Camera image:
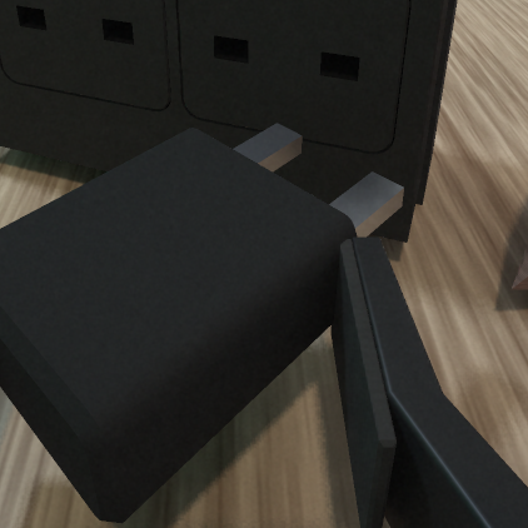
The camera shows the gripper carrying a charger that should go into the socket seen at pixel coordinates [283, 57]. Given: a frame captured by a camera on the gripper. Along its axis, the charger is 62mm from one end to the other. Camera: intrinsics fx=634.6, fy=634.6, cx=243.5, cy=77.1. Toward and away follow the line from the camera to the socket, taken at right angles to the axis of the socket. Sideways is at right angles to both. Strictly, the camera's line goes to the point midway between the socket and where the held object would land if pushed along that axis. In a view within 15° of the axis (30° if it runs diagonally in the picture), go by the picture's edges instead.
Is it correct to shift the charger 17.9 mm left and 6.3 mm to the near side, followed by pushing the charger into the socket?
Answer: No. Swing the charger's back end 22 degrees right and 11 degrees to the near side, pivoting on its leading end. Then make that move, and guide it straight in.
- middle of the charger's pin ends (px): (336, 160)
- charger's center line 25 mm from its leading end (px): (238, 230)
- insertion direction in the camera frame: [0.35, -0.44, 0.83]
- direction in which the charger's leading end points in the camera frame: [0.71, -0.35, 0.61]
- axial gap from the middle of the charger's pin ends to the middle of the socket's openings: 12.1 mm
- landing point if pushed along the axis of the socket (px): (351, 126)
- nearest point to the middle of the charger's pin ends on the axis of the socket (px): (263, 85)
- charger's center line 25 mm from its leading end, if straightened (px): (297, 252)
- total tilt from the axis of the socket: 24 degrees
